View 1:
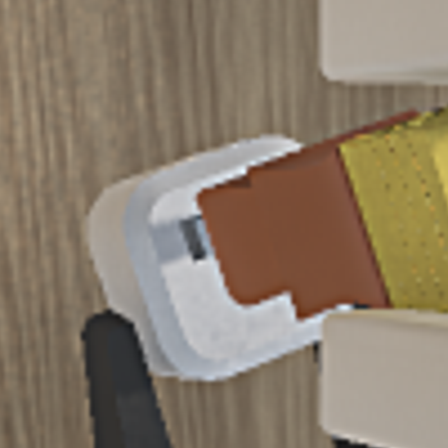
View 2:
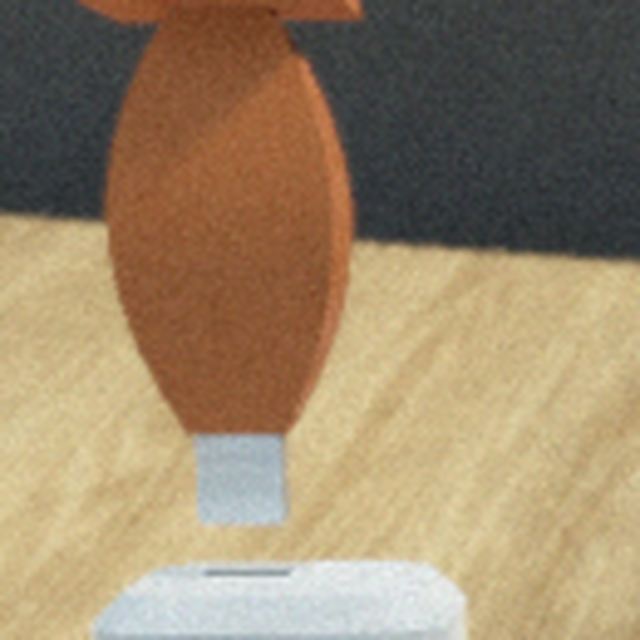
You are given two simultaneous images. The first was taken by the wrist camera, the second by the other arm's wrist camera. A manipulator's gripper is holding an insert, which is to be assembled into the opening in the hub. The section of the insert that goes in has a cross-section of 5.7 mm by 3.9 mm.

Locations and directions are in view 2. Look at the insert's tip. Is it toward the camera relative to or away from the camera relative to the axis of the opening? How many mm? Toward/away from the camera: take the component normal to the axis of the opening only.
0.0 mm

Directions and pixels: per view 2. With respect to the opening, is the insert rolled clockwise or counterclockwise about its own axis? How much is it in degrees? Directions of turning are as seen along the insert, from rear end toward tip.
0.0°

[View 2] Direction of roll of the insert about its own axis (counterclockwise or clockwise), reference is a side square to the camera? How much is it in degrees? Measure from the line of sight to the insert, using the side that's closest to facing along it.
Can't tell exactly from this view: somewhere between 19.0° clockwise and 9.0° counterclockwise. I'd look again from closer, or from another side.

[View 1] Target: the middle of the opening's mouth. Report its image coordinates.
[212, 232]

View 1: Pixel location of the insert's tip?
[223, 230]

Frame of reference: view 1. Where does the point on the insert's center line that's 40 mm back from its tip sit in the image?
[386, 210]

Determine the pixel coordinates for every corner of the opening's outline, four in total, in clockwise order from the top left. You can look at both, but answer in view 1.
[179, 221], [232, 202], [246, 242], [193, 262]

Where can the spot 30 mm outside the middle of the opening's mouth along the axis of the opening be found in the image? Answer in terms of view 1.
[323, 218]

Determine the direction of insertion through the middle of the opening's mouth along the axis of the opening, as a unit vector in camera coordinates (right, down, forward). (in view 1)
[-0.40, 0.06, 0.92]

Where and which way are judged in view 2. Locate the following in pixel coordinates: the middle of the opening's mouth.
[247, 572]

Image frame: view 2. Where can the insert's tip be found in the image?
[244, 521]

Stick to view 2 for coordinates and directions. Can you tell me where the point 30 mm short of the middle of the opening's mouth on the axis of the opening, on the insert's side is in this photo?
[229, 124]

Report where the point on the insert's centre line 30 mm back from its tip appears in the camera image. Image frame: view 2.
[227, 70]

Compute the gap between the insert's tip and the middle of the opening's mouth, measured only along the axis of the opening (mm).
3.5 mm

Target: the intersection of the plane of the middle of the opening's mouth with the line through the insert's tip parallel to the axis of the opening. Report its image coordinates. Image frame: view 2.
[246, 572]

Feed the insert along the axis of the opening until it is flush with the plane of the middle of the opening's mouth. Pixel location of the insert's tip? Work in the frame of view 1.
[212, 232]

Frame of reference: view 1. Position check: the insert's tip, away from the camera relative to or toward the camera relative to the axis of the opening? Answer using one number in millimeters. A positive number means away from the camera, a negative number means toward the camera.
0.0
